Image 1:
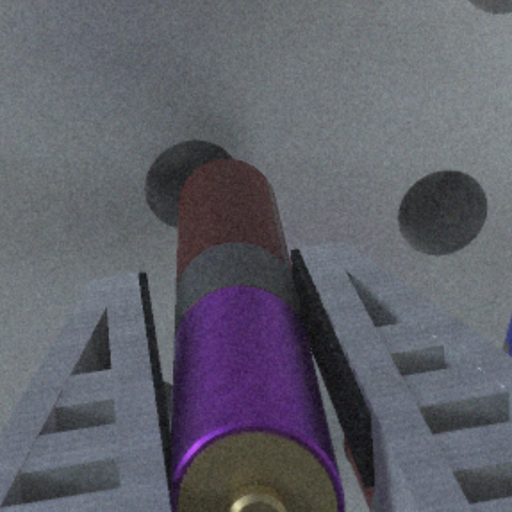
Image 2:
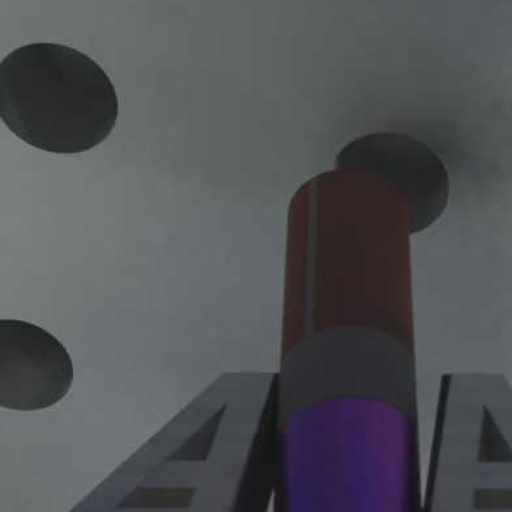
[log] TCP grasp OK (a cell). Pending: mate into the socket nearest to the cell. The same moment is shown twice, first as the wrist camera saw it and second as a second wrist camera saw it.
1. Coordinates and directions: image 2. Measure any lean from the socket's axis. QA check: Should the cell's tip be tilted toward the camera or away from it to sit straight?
The tip should be tilted 6° away from the camera.
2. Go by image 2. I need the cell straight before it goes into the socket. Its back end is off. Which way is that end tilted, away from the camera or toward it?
Away from the camera.
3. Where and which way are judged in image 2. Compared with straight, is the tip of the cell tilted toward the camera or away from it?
The tip is tilted 6° toward the camera.
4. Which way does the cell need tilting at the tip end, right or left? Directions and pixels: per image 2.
Right
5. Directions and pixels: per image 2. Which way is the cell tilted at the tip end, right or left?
Left
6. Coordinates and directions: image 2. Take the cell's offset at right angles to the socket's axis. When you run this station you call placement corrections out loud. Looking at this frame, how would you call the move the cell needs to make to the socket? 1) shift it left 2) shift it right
2
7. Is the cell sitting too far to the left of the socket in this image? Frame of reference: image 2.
Yes
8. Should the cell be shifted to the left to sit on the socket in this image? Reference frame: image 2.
No
